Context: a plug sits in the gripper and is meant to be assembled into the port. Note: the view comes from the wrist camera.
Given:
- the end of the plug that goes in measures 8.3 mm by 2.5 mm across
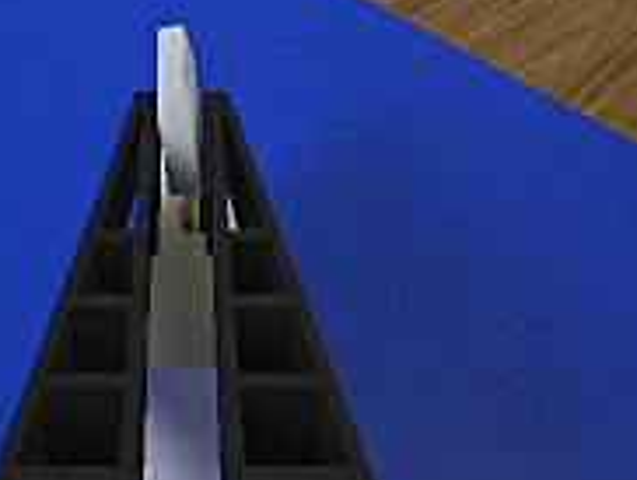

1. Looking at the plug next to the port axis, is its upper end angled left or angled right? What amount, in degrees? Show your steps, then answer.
Tip at (191, 202)
20 mm back along its center line: (176, 89)
If it were straight, that would be at (201, 89)
The difference has a component of 24.3 px left
At about 7.08 px/mm, that's 24.3 / 7.08 = 3.4 mm
Its upper end leans asin(3.4 / 20) = 10° that way, so its tip points right
Final answer: 10° left
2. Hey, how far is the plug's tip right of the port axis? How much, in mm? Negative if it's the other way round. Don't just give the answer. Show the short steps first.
Tip at (191, 202), port at (195, 211)
Gap along the axis ≈ 2.0 mm
Pushed straight in, it lands at (190, 213)
Its miss has a component of 5.0 px left
Scale that way ≈ 6.7 px/mm
Offset = 5.0 / 6.7 = 0.7 mm
Final answer: -0.7
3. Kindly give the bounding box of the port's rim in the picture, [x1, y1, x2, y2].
[185, 190, 205, 233]
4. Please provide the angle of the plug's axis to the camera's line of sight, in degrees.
48
